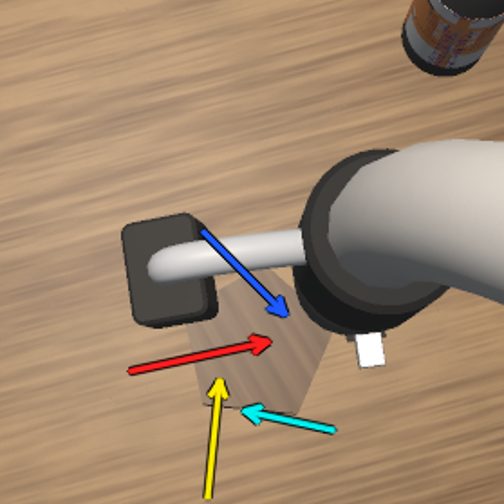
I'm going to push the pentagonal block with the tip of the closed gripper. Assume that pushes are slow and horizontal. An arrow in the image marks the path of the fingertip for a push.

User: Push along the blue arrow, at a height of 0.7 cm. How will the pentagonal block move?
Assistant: It slides, and turns clockwise by about 35° (seen from above).
